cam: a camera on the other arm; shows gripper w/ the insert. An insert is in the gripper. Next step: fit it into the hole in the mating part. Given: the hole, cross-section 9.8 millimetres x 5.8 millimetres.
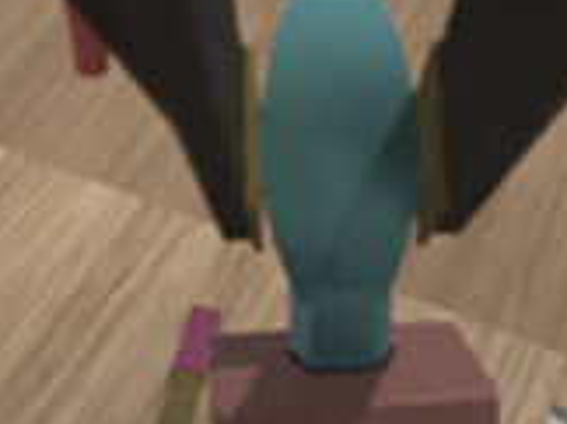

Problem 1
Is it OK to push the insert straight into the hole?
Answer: Not yet. Turn the insert 4 deg anticlockwise, as seen from its back end. Then push it straight in.
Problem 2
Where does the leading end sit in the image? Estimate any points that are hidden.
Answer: (342, 358)
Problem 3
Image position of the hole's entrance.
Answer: (344, 360)
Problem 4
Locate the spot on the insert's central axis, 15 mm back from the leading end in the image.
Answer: (338, 174)
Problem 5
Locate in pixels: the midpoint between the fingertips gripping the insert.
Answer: (337, 179)
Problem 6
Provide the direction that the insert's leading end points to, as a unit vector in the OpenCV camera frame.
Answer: [0.02, 0.99, 0.12]
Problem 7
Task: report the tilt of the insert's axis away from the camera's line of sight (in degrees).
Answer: 70
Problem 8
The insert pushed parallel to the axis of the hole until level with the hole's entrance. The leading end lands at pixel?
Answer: (342, 360)
